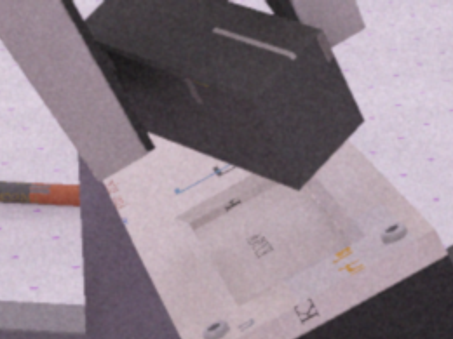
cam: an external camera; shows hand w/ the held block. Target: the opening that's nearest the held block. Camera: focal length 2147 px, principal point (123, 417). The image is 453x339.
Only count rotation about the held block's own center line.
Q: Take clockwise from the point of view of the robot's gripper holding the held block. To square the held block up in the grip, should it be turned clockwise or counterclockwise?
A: clockwise

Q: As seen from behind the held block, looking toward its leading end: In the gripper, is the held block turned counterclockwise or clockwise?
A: counterclockwise
